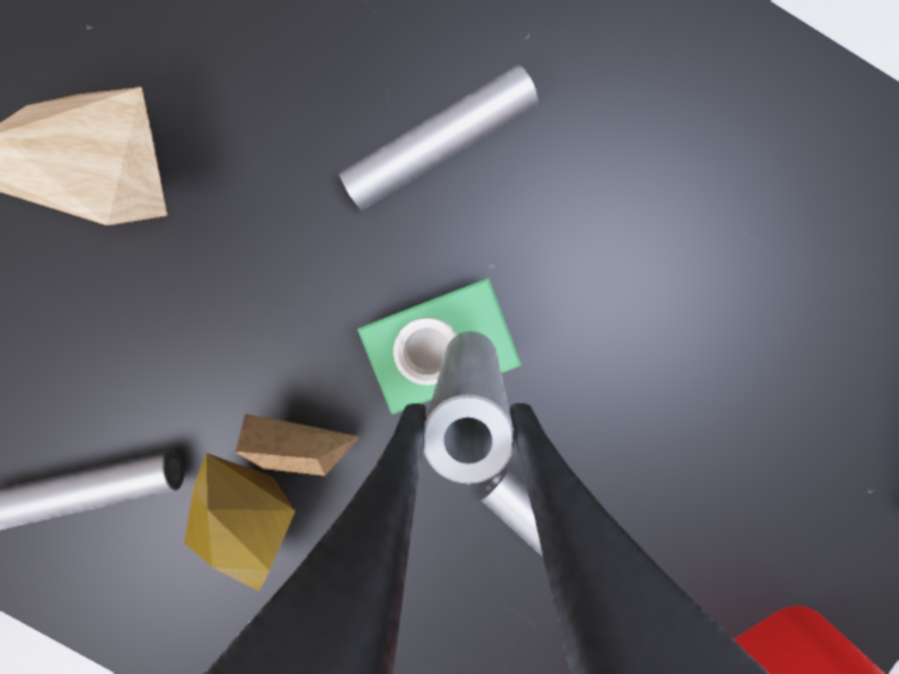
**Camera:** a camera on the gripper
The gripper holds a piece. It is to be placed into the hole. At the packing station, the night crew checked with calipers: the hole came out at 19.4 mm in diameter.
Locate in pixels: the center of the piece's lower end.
(470, 357)
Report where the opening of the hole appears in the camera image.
(426, 351)
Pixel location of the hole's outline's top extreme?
(426, 327)
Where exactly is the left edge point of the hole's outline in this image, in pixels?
(402, 351)
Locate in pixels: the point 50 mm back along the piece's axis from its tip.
(469, 391)
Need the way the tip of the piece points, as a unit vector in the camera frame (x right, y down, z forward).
[0.03, -0.16, 0.99]
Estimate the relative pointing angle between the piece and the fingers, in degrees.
4°
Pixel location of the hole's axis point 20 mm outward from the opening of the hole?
(423, 358)
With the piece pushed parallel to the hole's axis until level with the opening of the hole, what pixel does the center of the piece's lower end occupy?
(469, 349)
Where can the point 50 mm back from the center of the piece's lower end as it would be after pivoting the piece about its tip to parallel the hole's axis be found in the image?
(473, 379)
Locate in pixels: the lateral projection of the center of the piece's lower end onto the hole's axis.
(422, 360)
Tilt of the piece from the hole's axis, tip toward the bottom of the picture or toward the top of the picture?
Up
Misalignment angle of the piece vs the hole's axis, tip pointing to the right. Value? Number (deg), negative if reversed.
+1
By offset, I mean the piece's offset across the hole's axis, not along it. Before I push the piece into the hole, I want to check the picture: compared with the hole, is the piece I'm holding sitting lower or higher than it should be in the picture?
higher
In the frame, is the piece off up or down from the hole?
up
